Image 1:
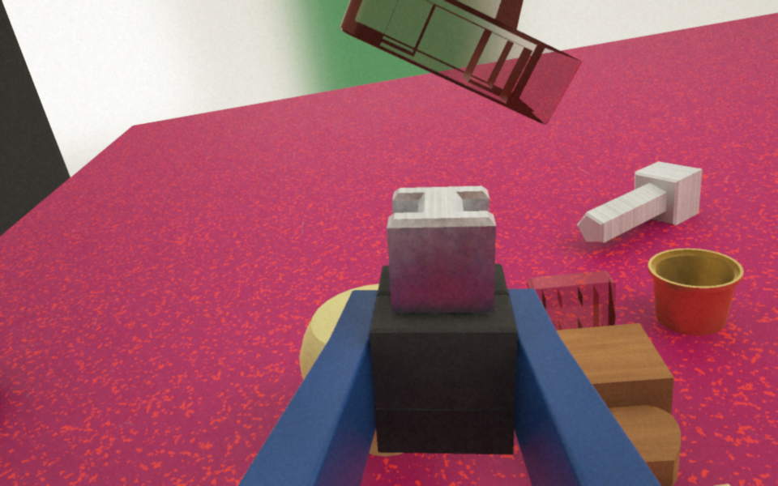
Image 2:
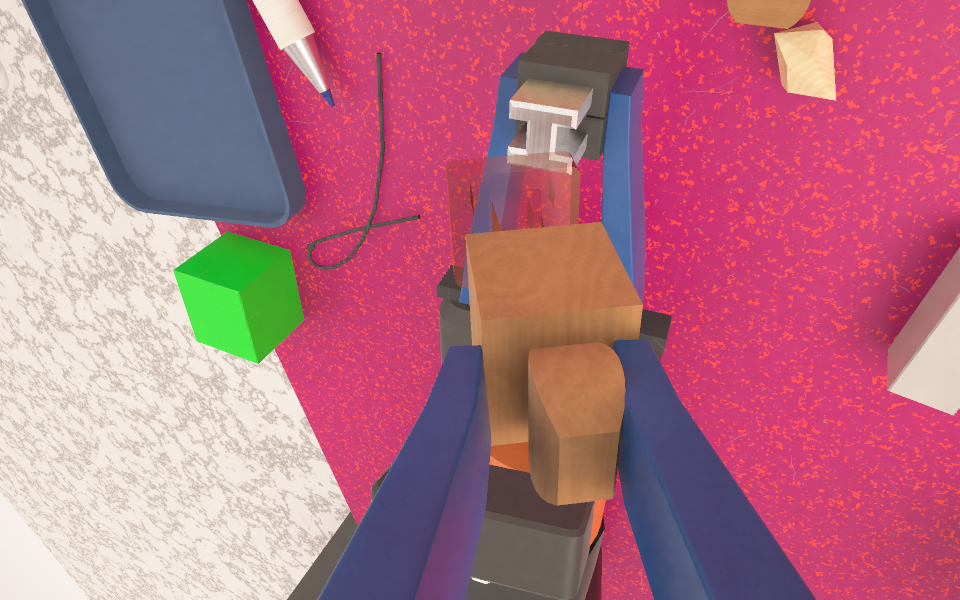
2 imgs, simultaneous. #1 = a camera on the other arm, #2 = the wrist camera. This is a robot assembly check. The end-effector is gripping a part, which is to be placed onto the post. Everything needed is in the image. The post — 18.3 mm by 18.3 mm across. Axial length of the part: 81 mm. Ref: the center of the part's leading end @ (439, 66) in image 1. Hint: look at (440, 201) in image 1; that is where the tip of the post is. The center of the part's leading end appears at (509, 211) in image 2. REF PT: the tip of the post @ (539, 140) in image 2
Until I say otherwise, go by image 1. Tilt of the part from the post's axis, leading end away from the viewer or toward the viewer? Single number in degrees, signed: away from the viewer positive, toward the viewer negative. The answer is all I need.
-3

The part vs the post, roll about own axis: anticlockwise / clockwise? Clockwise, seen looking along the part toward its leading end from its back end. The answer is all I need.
Anticlockwise

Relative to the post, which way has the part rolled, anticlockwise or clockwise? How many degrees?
Anticlockwise, 3°

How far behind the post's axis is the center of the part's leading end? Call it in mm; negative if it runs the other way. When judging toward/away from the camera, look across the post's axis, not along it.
-8.0

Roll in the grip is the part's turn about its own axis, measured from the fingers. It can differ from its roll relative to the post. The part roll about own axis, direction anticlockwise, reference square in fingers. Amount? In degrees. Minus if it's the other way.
-3

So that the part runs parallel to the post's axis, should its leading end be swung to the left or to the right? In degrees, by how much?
Right, 27°

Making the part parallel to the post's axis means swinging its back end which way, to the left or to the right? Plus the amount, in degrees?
Left, 27°
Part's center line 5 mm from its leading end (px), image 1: (454, 34)
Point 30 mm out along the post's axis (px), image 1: (437, 25)
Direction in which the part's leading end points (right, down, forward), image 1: [-0.40, 0.84, 0.37]
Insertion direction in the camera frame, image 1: [0.05, 0.91, 0.41]
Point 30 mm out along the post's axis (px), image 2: (503, 193)
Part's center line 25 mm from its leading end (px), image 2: (526, 267)
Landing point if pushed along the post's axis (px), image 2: (538, 167)
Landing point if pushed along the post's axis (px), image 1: (441, 218)
